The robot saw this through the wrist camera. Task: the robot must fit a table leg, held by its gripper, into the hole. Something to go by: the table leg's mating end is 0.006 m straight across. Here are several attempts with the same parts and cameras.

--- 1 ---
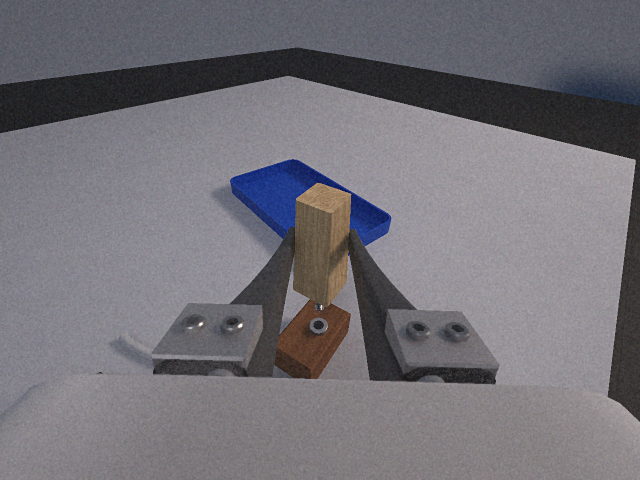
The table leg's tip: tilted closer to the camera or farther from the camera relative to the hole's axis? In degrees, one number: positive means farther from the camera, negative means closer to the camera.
0

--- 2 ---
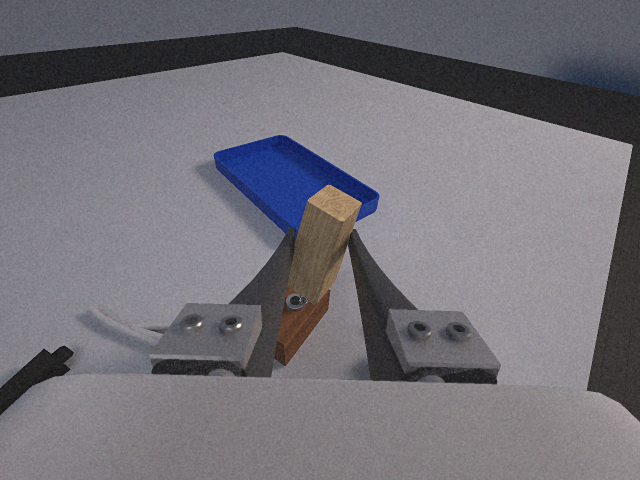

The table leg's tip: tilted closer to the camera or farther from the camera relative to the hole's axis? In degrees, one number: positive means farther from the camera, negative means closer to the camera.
3

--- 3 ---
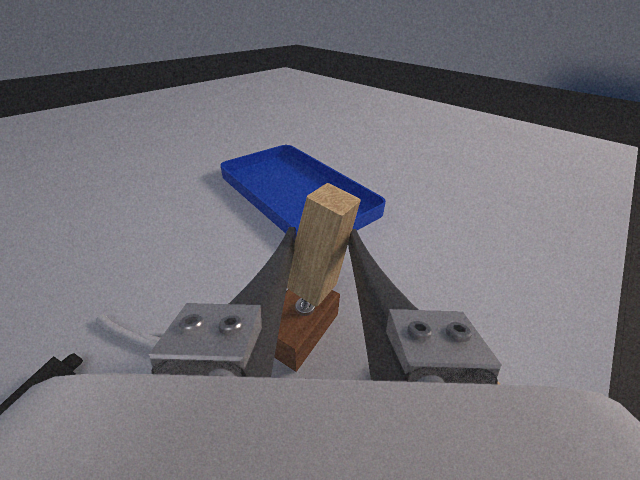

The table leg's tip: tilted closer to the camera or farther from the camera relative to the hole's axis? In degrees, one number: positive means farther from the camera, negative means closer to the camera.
1

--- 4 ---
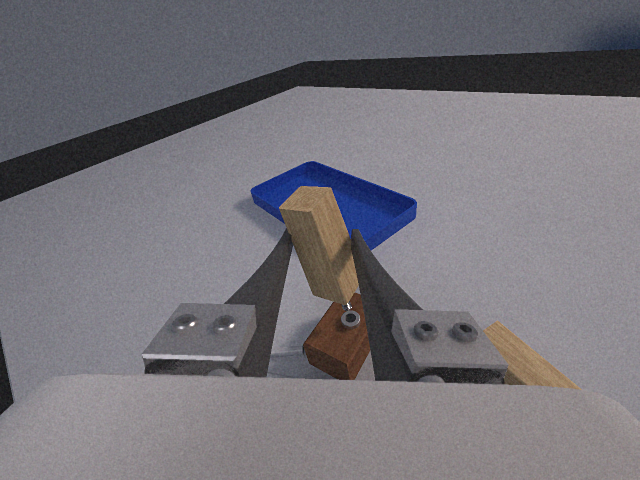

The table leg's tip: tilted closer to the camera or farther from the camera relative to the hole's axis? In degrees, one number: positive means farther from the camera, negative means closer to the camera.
-1

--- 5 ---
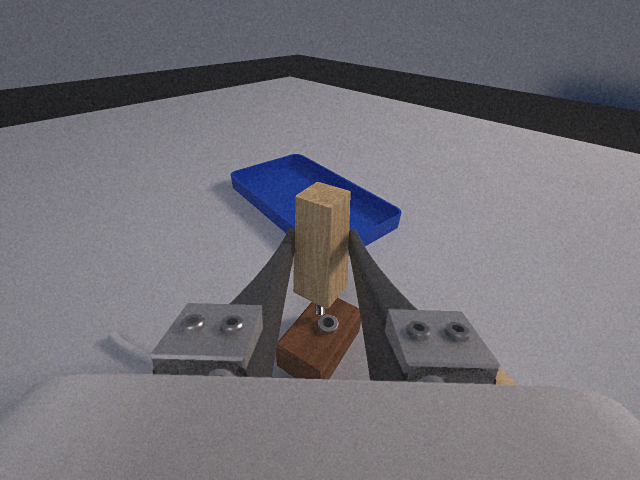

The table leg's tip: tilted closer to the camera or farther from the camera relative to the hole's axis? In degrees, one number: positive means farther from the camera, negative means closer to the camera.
-3

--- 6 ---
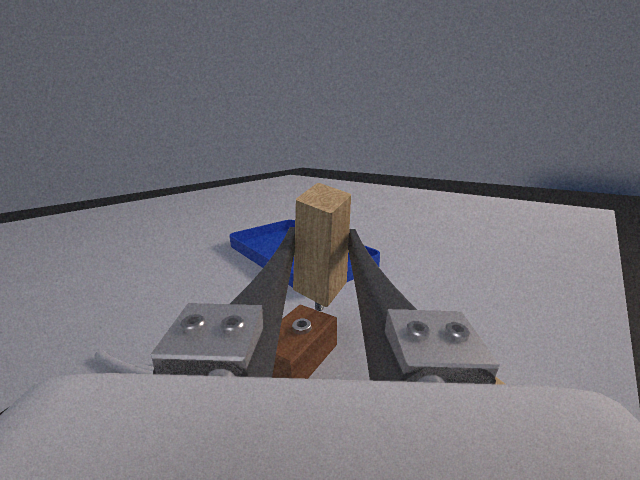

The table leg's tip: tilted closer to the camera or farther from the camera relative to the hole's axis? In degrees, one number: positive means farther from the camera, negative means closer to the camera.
20

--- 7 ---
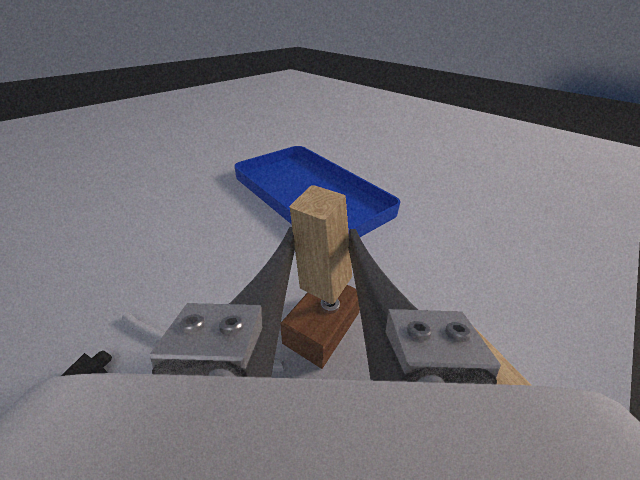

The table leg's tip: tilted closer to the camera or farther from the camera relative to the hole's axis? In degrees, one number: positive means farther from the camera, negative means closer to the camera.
6
